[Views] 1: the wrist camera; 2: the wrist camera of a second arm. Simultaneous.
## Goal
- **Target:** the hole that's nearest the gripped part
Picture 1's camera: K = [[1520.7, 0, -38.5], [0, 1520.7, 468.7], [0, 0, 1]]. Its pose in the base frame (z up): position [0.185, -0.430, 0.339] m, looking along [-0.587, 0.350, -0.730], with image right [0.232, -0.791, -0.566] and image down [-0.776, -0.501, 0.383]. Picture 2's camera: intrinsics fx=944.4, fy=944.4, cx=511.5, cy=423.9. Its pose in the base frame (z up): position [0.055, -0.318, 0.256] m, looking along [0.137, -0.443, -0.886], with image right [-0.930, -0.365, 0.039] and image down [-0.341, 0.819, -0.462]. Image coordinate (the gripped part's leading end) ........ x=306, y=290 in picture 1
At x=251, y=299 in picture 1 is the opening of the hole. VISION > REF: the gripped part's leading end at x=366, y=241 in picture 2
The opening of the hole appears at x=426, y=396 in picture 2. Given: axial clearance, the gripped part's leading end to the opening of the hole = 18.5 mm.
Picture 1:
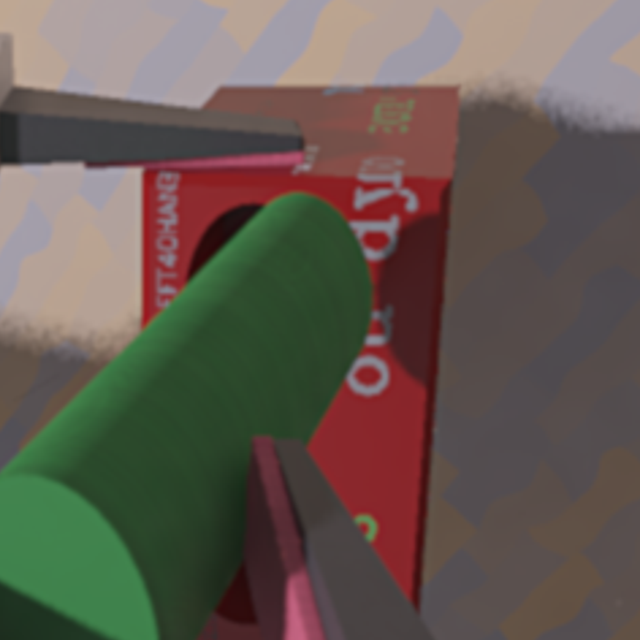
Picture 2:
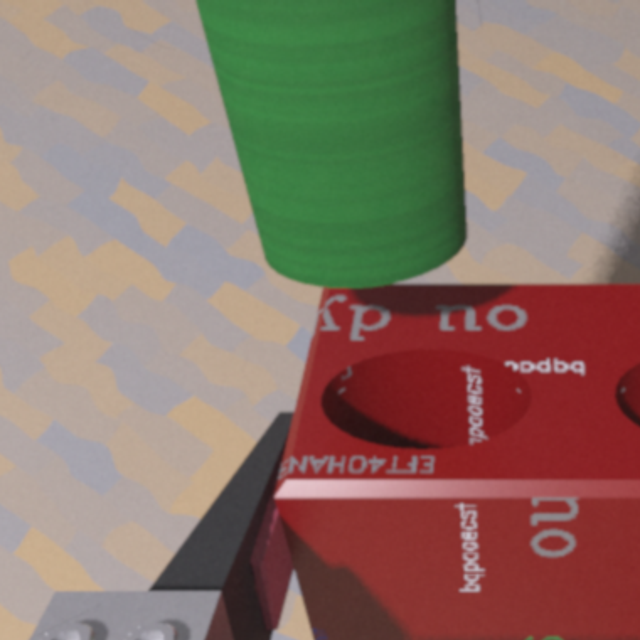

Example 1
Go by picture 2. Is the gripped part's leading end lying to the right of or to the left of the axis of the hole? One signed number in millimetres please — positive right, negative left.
-5.6
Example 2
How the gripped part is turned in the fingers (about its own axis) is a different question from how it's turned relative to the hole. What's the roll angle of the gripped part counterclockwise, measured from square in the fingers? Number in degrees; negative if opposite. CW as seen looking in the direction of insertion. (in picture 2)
11.9
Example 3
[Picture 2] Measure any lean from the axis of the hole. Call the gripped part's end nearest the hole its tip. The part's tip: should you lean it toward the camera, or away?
toward
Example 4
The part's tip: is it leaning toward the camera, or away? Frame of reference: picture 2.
away
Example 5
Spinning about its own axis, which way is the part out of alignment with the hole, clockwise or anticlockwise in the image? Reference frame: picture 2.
It's out anticlockwise.
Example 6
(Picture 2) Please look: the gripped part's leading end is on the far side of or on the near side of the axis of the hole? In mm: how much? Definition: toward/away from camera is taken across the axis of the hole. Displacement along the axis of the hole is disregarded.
Far side, 10.3 mm
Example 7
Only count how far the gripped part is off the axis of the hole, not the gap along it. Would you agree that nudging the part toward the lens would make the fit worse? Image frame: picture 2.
No
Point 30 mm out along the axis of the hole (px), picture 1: x=220, y=366
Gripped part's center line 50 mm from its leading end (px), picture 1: x=205, y=424
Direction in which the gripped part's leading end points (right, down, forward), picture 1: [0.40, -0.38, 0.84]
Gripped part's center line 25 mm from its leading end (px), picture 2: x=338, y=60
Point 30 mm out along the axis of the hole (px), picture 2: x=409, y=203
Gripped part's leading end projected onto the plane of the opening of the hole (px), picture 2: x=380, y=351
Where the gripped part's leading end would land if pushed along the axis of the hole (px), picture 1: x=319, y=253
